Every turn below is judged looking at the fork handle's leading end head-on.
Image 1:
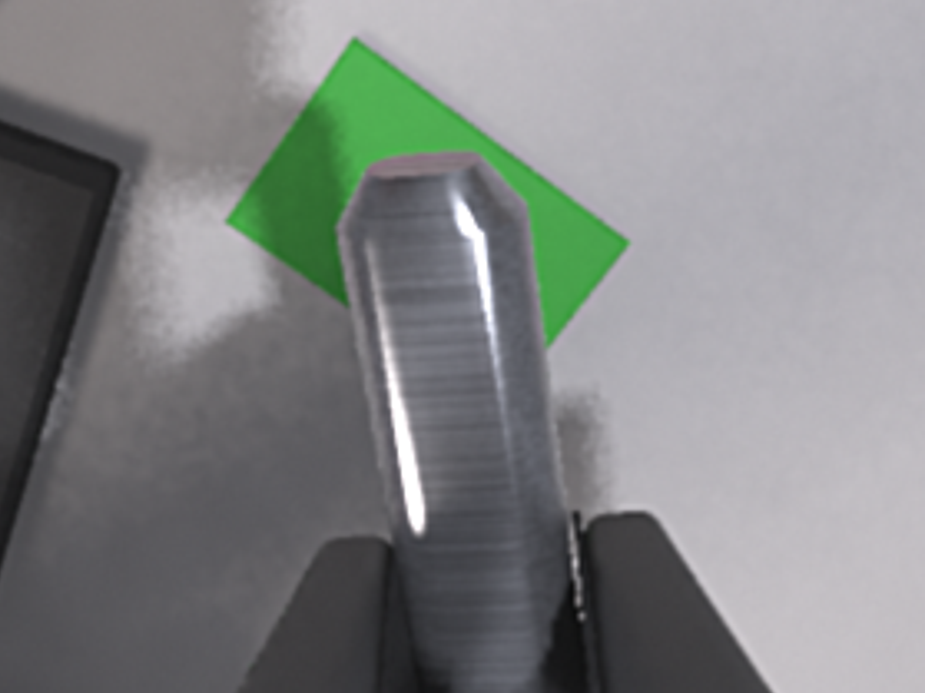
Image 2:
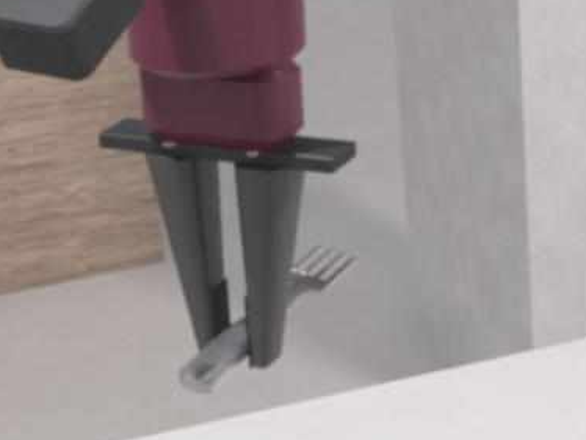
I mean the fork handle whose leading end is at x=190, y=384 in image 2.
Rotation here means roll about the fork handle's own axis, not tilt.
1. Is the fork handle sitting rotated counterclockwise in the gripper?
No
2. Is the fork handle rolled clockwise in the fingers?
Yes
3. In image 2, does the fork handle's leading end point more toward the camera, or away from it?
Toward
